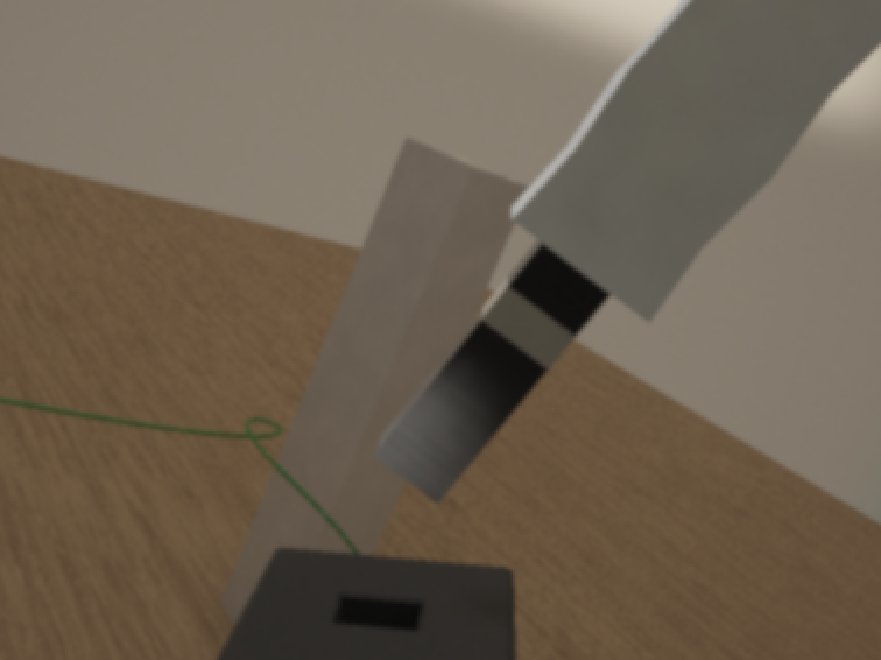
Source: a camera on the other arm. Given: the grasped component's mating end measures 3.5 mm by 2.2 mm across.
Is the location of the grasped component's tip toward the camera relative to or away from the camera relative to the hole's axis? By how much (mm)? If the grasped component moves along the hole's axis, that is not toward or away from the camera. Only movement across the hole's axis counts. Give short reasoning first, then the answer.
Leading end at (407, 470), hole at (378, 610)
Gap along the axis ≈ 6.3 mm
Pushed straight in, it lands at (403, 601)
Its miss has a component of 10.3 px away from the camera
Scale that way ≈ 11.74 px/mm
Offset = 10.3 / 11.74 = 0.9 mm
Answer: away, 0.9 mm

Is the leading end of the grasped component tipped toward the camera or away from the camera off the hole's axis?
away

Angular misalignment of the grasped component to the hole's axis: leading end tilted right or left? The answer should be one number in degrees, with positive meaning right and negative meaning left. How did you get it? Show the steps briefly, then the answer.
Leading end at (407, 470)
20 mm back along its center line: (702, 105)
If it were straight, that would be at (423, 11)
The difference has a component of 277.1 px right
At about 24.51 px/mm, that's 277.1 / 24.51 = 11.3 mm
Its tail end leans asin(11.3 / 20) = 34° that way, so its leading end points left
Answer: -34

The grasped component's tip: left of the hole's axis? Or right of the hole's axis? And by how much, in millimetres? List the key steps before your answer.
Leading end at (407, 470), hole at (378, 610)
Gap along the axis ≈ 6.3 mm
Pushed straight in, it lands at (403, 601)
Its miss has a component of 24.8 px right
Scale that way ≈ 22.04 px/mm
Offset = 24.8 / 22.04 = 1.1 mm
Answer: right, 1.1 mm

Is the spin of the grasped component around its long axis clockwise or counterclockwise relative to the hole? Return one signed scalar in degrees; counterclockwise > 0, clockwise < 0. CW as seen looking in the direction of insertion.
0
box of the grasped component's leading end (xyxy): [372, 437, 441, 504]
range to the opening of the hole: 4.3 cm
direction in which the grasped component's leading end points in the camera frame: [-0.59, 0.78, 0.21]
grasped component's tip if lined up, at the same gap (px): (382, 476)
